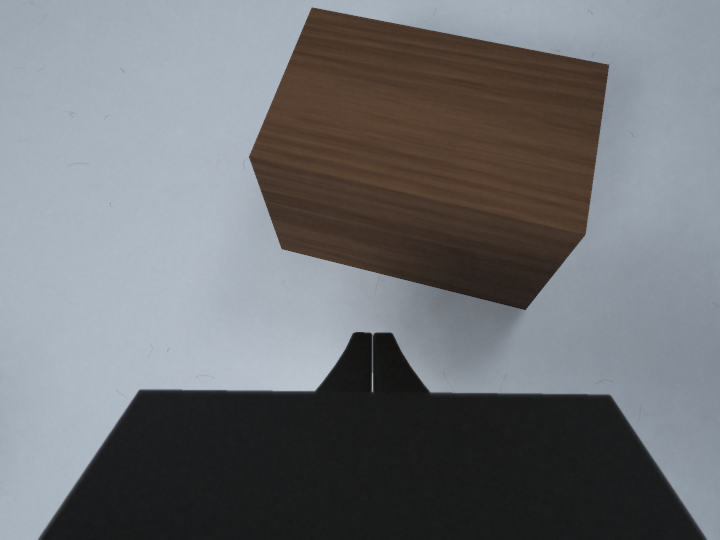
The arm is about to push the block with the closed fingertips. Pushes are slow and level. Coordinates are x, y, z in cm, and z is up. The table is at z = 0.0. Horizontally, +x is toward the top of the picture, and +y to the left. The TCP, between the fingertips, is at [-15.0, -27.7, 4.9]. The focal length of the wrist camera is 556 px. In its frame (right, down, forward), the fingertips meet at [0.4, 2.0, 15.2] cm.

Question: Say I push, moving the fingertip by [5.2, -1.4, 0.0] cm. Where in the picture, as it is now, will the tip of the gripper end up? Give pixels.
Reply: [416, 181]

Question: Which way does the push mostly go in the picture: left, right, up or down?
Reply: up

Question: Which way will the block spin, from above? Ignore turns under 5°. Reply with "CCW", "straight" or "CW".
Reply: straight

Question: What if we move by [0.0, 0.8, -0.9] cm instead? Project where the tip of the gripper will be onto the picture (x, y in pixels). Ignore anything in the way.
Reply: [345, 352]
